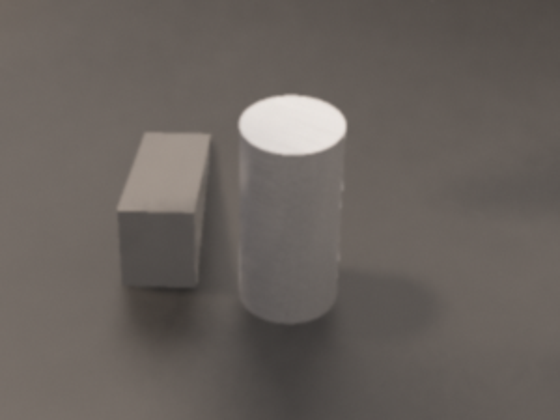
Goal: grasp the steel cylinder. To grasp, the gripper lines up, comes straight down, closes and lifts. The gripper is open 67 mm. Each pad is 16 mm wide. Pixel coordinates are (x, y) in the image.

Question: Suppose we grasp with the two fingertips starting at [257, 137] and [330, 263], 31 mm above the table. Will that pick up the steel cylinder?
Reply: Yes
